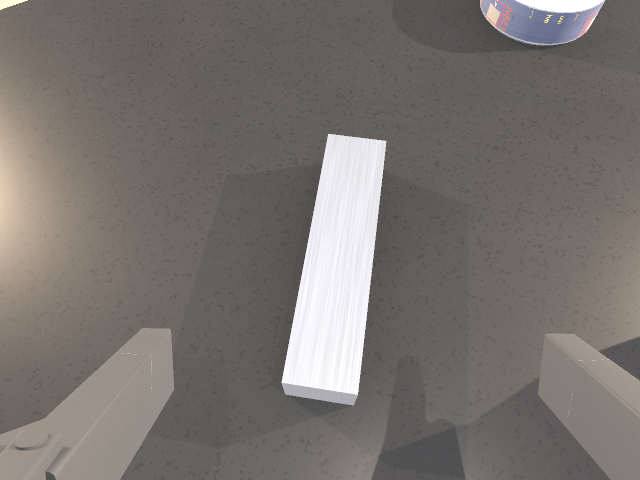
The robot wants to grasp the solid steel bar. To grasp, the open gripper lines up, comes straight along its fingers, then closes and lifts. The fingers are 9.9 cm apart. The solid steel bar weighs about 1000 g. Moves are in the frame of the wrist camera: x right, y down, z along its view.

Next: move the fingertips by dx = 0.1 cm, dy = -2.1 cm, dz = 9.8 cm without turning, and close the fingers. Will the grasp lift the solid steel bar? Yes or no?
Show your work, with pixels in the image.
Open fingertips: (239, 263) and (448, 266)
Their height above the table: 3.8 cm
Way in: clear.
Between the pads: nothing. They close 0.6 cm short of it.
Answer: No

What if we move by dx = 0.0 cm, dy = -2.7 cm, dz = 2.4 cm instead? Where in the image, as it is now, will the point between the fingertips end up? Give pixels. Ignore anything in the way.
(351, 257)

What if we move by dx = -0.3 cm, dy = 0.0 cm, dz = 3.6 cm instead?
(339, 335)

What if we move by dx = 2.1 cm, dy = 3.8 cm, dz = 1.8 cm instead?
(421, 470)
